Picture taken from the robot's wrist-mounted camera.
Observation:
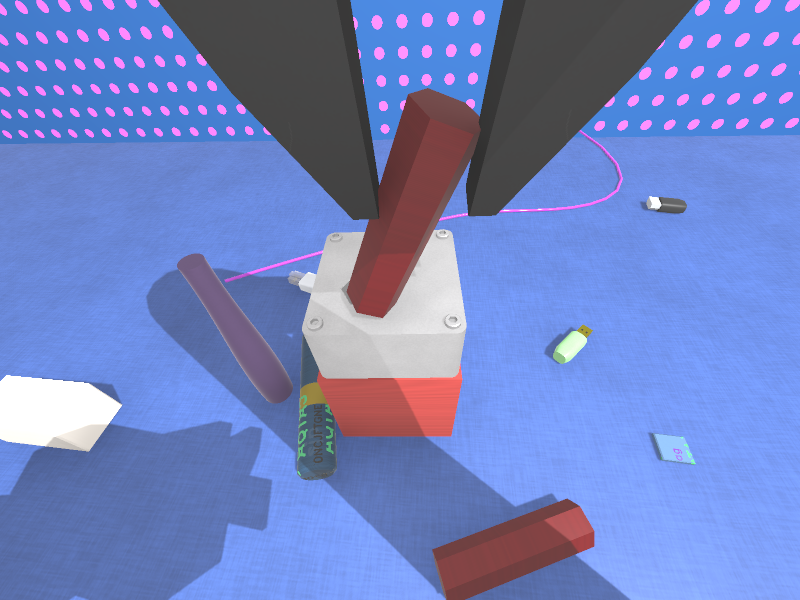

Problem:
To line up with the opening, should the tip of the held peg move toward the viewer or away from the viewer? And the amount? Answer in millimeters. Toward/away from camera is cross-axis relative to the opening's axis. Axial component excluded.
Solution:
11.8 mm away
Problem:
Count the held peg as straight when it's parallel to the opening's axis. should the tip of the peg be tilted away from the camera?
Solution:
no
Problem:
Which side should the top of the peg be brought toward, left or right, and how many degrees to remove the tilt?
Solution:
Left, 20°
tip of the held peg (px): (371, 297)
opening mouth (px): (365, 287)
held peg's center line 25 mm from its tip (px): (388, 256)
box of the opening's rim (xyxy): [342, 272, 388, 303]
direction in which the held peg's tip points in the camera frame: [-0.31, 0.59, 0.74]
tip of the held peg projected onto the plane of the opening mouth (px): (373, 305)
